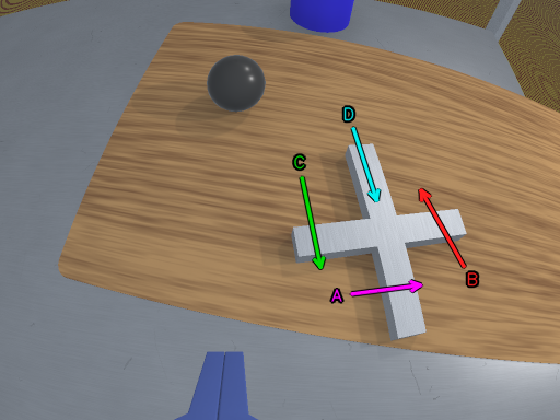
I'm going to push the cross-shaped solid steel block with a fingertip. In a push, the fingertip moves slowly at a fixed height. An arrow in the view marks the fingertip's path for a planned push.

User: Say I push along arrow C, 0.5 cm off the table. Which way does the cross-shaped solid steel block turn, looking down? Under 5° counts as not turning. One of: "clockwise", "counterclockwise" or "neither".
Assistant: counterclockwise
